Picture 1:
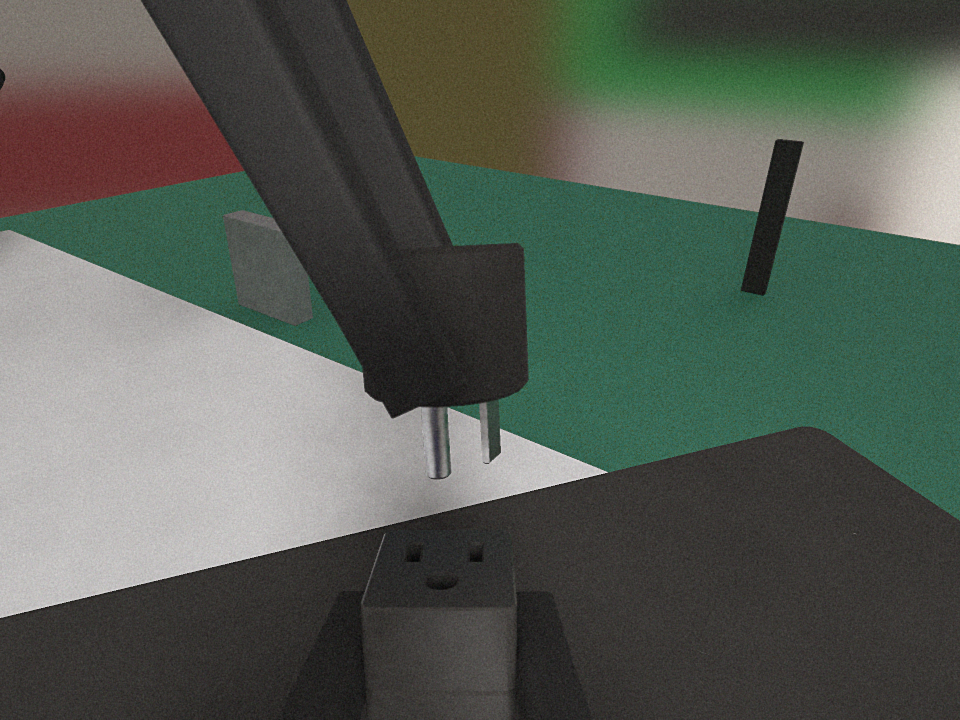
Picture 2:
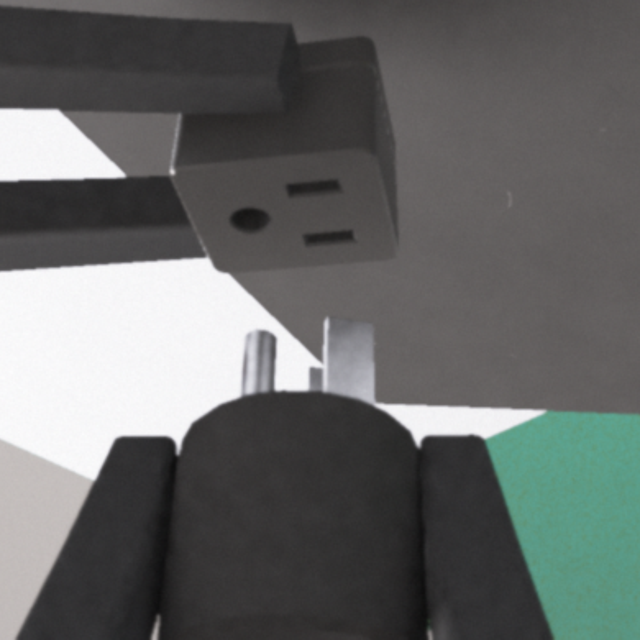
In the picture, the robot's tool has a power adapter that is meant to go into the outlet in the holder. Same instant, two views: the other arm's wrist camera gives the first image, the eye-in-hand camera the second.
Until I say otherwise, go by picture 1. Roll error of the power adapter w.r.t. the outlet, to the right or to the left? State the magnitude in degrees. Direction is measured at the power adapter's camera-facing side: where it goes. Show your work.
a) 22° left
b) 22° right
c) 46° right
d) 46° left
Across its leading end, its midline runs from (420, 461) to (485, 468)
Matched to the outlet, that would run from (415, 466) to (488, 463)
So it's rolled about 22° to the left
=> a
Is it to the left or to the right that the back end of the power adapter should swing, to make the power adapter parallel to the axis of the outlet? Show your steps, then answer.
Leading end at (452, 465)
30 mm back along its center line: (442, 312)
If it were straight, that would be at (449, 312)
The difference has a component of 7.1 px to the left
At about 5.39 px/mm, that's 7.1 / 5.39 = 1.3 mm
Its back end leans asin(1.3 / 30) = 2° that way, so its leading end points to the right
=> Right
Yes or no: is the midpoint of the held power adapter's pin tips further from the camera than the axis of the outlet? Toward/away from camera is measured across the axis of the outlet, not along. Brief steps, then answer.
Picture 1: leading end at (452, 465), outlet at (443, 564)
Picture 2: leading end at (302, 341), outlet at (289, 217)
Let g be the gap along the axis, d the offset away from picture 1's camera, and s the offset to the right in picture 1
s ≈ 2.1 mm
In picture 1 it looks 18.5 mm out along the axis: 0.87 g + 0.49 d = 18.5
In picture 2 it looks 2.8 mm across the axis (right is positive): 0.95 d + 0.3 s = 2.8
Solving: g = 20.0 mm, d = 2.3 mm
=> Yes
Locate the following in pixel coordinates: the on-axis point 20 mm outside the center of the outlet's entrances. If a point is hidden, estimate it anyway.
(441, 469)
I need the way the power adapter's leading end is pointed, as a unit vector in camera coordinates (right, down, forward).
[0.05, 0.98, 0.20]
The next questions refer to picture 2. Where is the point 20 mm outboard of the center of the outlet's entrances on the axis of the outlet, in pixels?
(282, 336)
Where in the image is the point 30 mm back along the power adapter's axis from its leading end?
(295, 564)
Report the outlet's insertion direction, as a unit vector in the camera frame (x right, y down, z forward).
[0.02, -0.72, 0.70]
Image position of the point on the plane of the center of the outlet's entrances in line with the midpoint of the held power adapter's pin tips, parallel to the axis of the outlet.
(307, 223)
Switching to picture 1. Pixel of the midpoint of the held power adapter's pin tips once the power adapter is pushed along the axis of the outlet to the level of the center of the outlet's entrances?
(453, 558)
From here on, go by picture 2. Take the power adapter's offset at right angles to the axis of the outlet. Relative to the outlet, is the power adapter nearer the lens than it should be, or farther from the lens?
Farther
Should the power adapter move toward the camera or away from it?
toward
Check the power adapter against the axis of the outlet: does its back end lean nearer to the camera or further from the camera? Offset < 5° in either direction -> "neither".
neither
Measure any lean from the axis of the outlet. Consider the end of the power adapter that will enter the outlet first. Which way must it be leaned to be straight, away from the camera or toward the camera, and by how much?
Toward the camera, 3°
